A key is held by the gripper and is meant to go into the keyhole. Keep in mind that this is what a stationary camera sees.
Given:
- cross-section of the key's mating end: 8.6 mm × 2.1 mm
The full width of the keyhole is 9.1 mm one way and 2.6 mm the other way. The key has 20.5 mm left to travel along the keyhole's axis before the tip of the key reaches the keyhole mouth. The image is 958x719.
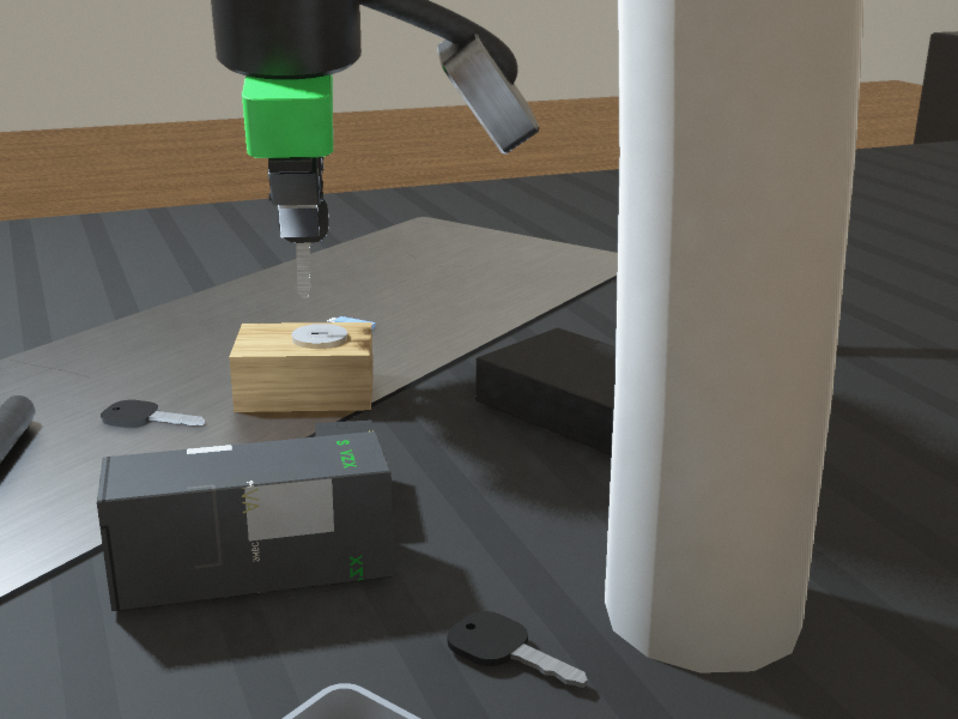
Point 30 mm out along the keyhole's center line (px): (317, 281)
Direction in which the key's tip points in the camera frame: [0.02, 1.00, 0.07]
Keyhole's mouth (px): (319, 333)
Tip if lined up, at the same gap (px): (317, 297)
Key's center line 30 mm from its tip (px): (304, 242)
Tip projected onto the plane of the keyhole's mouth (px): (307, 333)
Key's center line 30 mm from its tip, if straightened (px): (303, 244)

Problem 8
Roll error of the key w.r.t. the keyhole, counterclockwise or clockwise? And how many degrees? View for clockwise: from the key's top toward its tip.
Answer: Unclear from this view: probably between 28° clockwise and 7° counterclockwise. I'd look again from closer, or from another side.

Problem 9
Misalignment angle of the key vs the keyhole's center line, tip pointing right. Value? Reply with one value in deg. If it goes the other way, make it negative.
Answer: -1

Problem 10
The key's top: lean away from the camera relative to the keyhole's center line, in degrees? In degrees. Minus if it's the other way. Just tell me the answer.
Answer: +19

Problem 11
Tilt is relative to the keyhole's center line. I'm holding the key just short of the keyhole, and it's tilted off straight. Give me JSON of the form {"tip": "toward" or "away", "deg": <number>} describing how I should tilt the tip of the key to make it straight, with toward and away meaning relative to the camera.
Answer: {"tip": "away", "deg": 19}
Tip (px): (305, 298)
